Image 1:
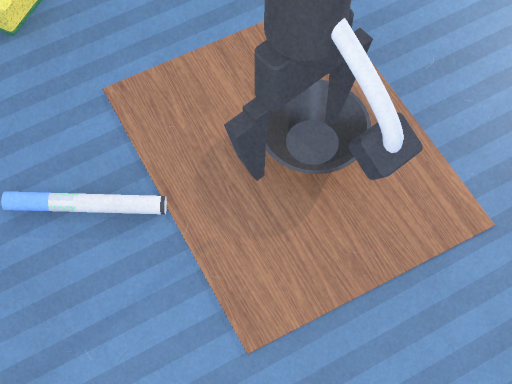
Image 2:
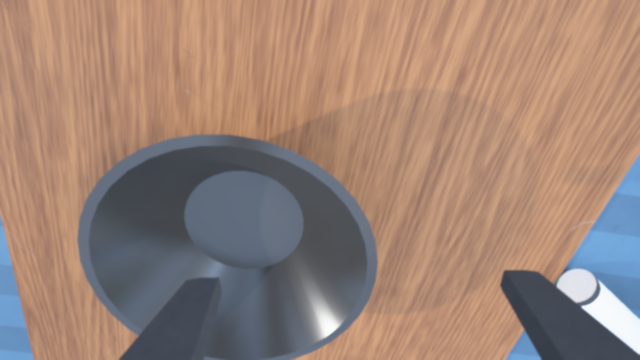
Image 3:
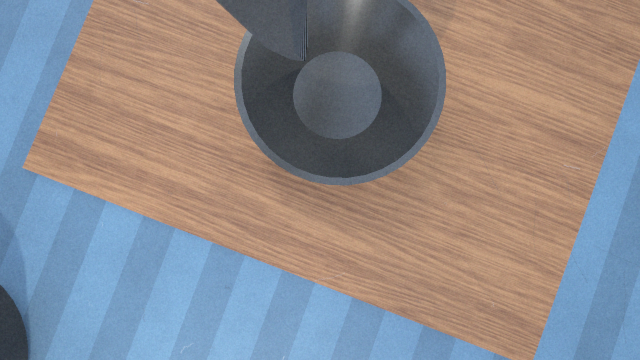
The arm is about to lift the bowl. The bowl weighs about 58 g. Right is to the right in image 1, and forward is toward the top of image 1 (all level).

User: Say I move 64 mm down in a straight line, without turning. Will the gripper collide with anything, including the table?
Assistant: Yes.
